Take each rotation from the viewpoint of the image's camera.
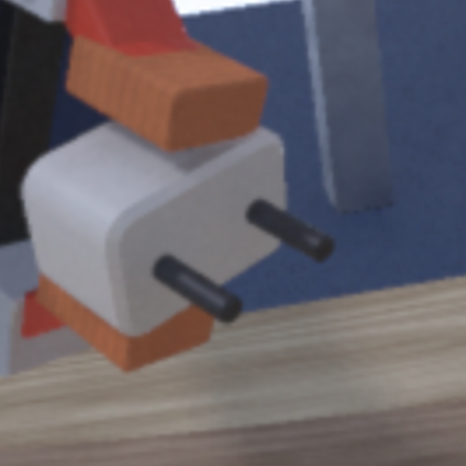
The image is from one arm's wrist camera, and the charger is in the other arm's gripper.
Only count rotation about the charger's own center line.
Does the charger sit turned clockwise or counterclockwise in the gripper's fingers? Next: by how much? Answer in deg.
Counterclockwise, 17°
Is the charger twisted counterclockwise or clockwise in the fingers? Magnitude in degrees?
Counterclockwise, 17°
